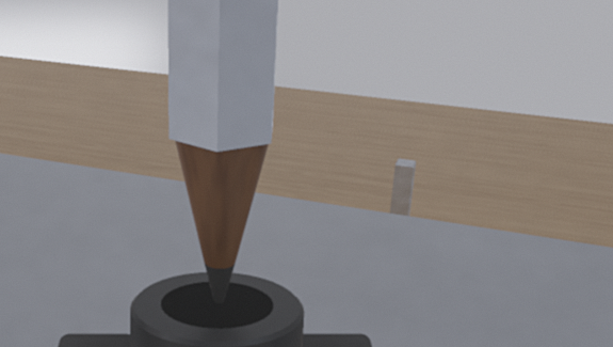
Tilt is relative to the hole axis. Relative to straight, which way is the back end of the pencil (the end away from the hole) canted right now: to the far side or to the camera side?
Camera side
